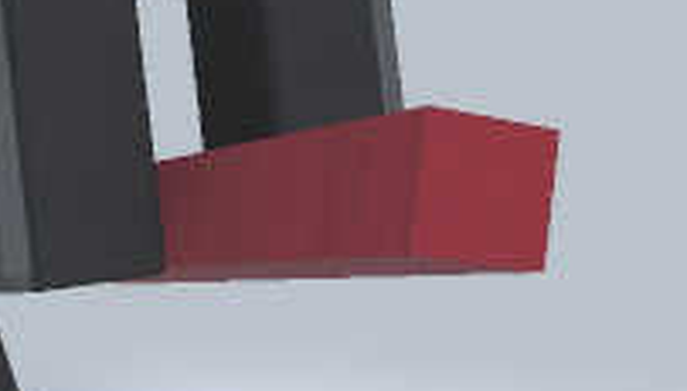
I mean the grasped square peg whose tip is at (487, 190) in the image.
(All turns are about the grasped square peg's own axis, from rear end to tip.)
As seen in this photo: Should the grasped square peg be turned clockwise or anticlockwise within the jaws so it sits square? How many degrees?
15 degrees anticlockwise
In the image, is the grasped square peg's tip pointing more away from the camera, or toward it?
Toward
